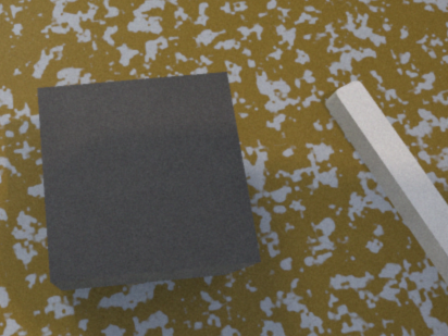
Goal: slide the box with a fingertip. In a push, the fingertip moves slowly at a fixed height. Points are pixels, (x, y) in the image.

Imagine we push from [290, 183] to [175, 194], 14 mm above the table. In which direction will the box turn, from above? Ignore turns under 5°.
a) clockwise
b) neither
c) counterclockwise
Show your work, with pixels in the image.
In the image, it goes mostly left.
The center of mass is at [138, 188]. Projected to the push's height, it's at [136, 197].
The push's line passes through the center of mass.
Pushing left, through the center of mass, slides it with almost no turn.
Answer: b
